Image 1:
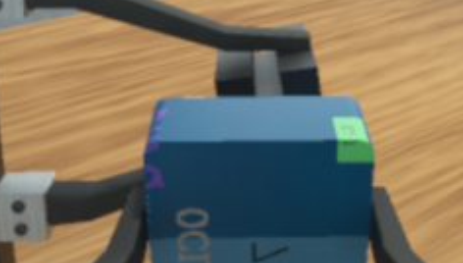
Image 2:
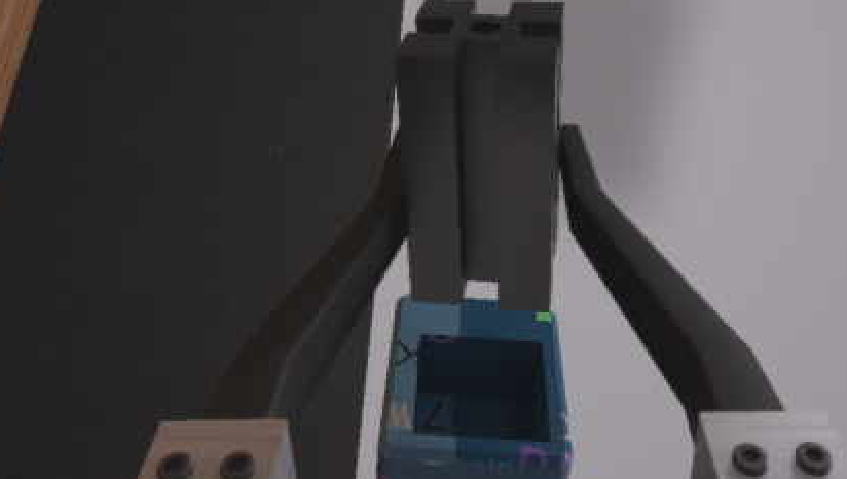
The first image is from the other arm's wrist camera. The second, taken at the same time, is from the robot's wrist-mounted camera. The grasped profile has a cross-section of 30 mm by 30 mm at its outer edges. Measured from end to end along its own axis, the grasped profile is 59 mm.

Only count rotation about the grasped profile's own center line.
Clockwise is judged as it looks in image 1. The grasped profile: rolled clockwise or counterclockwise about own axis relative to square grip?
counterclockwise
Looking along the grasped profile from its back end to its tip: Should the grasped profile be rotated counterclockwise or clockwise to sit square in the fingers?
counterclockwise
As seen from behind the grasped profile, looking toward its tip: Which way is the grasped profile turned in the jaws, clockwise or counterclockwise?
clockwise
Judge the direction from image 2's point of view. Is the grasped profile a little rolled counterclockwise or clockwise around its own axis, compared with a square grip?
clockwise
